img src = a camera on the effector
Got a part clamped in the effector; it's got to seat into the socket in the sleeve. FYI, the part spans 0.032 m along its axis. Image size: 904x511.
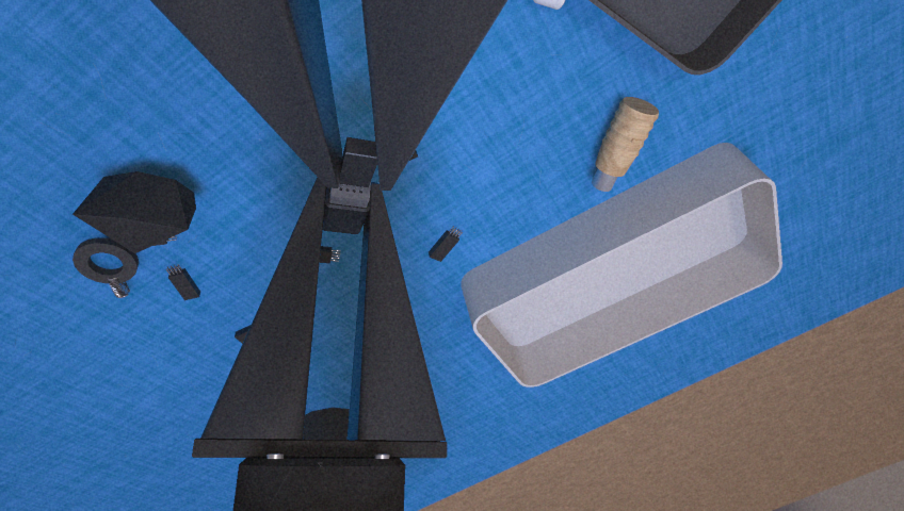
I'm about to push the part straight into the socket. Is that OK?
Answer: Yes. It's lined up and straight, so slide it straight in.

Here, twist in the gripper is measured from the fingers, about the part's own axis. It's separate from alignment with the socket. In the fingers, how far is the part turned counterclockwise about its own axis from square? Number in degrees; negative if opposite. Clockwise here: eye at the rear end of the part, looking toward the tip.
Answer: -1
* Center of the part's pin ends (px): [351, 184]
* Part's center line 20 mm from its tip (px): [358, 162]
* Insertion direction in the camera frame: [-0.29, 0.27, 0.92]
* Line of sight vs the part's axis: 24°
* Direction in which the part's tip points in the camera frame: [-0.29, 0.27, 0.92]
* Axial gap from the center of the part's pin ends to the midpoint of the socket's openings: 2.2 mm
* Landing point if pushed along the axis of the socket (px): [351, 187]
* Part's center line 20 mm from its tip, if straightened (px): [358, 162]
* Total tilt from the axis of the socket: 0°
